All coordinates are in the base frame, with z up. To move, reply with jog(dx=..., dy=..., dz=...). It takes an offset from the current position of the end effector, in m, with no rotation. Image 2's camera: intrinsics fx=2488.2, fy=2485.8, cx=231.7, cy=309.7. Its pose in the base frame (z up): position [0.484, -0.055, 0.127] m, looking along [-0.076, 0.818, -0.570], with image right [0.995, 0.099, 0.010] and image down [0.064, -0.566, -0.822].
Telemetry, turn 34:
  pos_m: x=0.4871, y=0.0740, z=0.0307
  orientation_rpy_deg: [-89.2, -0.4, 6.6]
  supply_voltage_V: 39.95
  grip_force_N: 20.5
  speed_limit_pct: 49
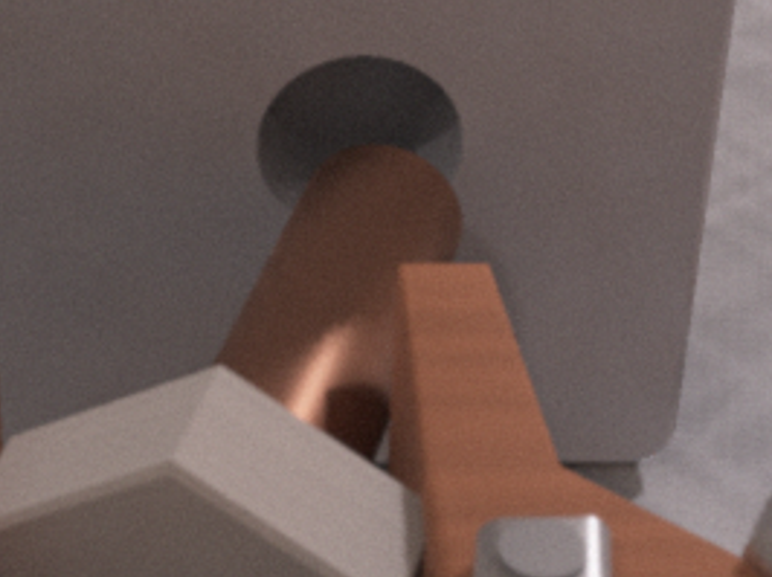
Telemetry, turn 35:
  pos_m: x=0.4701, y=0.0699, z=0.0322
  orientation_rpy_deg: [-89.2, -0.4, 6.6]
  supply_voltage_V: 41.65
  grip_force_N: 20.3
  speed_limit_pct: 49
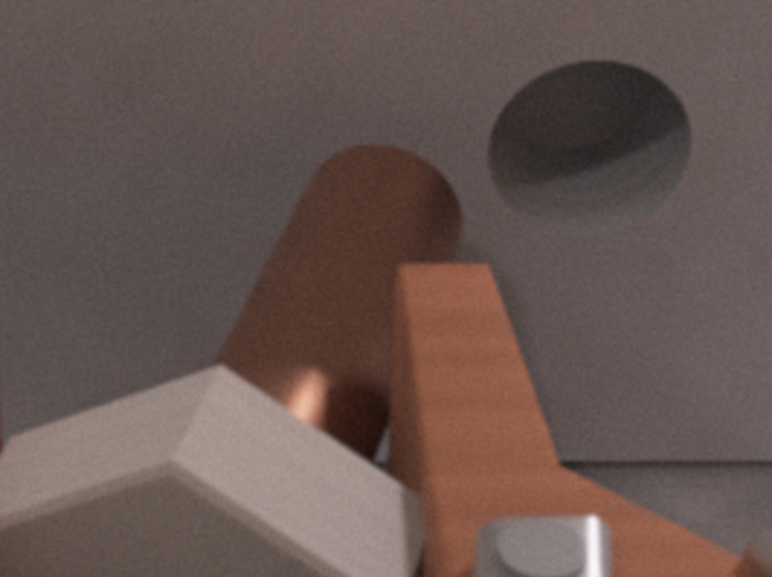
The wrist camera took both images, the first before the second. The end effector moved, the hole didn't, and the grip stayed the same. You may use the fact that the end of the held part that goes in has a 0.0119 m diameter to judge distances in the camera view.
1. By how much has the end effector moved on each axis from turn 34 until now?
x=-0.0170, y=-0.0041, z=0.0015

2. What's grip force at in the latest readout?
20.3 N
